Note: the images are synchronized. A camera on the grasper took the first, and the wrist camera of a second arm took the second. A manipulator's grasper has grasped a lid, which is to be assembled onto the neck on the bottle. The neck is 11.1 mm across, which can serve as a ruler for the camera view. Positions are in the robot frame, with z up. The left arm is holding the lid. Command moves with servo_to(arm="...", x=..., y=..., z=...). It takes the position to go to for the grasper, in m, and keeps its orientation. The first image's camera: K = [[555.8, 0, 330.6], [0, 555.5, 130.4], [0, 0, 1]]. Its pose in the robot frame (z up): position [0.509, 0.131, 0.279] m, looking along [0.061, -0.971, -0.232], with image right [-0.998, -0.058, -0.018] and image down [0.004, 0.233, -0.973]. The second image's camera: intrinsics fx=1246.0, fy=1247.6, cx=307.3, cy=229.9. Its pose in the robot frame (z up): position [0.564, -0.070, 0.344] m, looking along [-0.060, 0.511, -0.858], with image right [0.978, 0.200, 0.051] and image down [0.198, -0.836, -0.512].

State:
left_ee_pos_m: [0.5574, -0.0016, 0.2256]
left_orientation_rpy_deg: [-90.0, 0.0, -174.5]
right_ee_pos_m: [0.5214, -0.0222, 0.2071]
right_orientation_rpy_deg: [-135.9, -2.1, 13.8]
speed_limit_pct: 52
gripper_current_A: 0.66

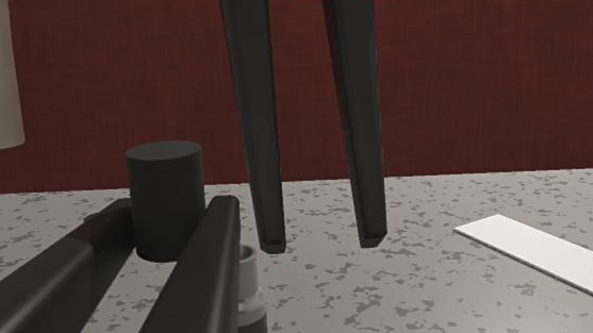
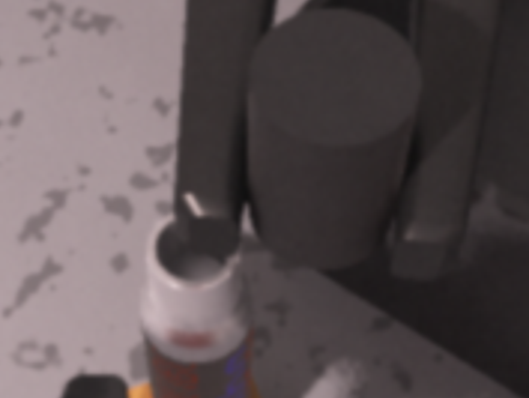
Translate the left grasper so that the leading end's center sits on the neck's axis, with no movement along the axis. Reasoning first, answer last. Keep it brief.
Now at [0.5574, -0.0016, 0.2256]
Move by [-0.0139, -0.0063, 0.0000]
x: 0.5574 - 0.0139 = 0.5435
y: -0.0016 - 0.0063 = -0.0079
z: 0.2256 + 0.0000 = 0.2256
Answer: servo_to(arm="left", x=0.5435, y=-0.0079, z=0.2256)
